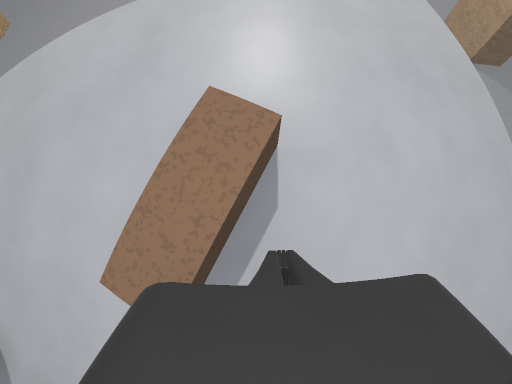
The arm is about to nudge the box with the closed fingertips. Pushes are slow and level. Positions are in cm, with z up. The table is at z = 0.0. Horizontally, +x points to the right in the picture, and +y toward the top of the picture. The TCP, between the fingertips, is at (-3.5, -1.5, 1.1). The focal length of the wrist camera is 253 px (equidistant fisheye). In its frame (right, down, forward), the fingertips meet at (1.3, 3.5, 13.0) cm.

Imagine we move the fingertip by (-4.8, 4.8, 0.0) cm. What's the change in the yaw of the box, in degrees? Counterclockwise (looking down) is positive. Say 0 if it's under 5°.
23

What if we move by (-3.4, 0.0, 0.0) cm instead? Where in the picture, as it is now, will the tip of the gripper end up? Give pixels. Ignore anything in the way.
(217, 258)

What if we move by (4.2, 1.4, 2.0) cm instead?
(369, 227)
